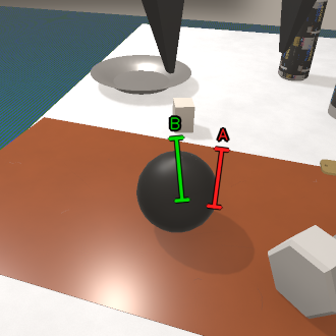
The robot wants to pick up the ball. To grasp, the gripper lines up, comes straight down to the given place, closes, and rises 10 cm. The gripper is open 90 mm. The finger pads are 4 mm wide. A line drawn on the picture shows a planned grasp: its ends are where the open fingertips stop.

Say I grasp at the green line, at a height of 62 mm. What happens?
It slips out of the fingers as they lift.
